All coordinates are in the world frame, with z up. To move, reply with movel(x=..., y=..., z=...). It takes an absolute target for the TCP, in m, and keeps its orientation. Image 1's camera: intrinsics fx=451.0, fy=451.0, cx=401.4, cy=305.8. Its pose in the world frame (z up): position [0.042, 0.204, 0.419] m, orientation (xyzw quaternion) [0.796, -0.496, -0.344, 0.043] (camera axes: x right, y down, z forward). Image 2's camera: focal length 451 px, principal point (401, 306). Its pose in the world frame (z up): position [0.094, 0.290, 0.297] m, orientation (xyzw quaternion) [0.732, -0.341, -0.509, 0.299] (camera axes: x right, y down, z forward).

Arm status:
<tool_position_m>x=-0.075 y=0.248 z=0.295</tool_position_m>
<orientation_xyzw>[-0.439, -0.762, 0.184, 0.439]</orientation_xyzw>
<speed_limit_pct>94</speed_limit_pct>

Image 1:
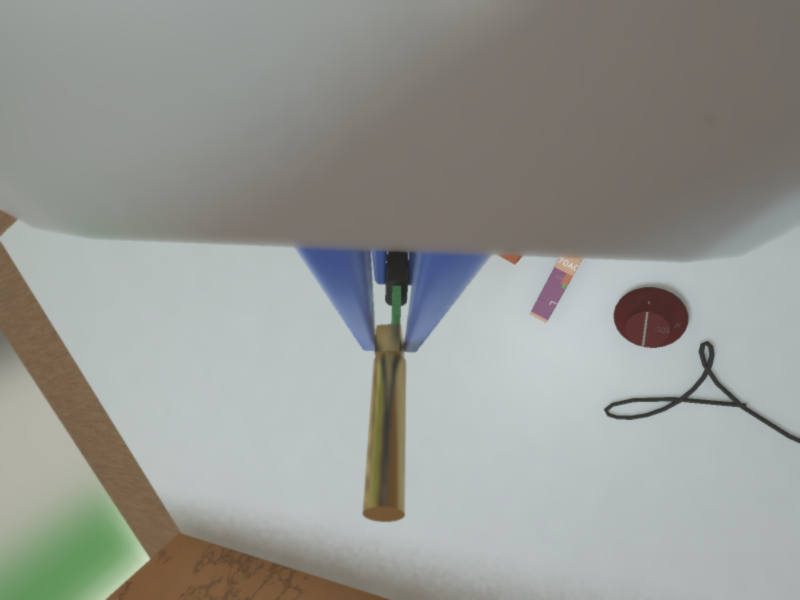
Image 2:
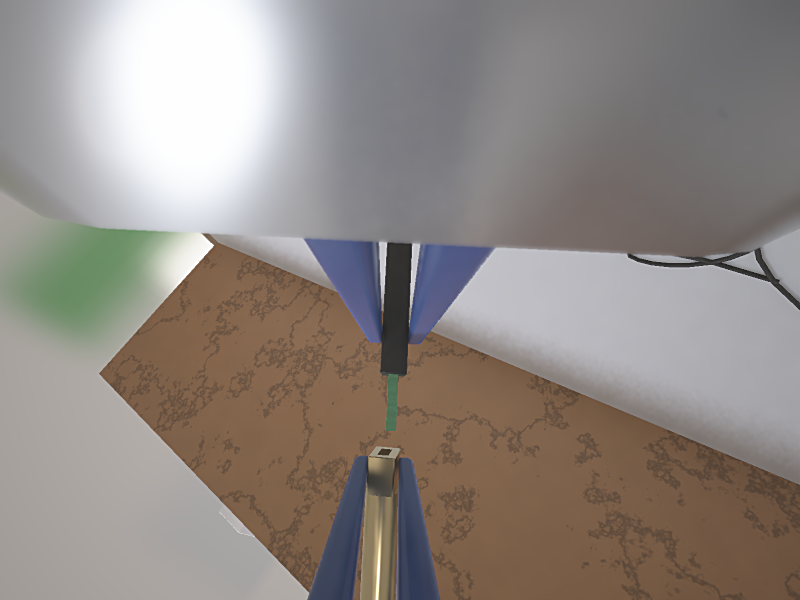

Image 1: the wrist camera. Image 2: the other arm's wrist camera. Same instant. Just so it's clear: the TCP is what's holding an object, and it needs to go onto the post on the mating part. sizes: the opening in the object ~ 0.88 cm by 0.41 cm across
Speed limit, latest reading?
94%

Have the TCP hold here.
movel(x=-0.075, y=0.248, z=0.295)
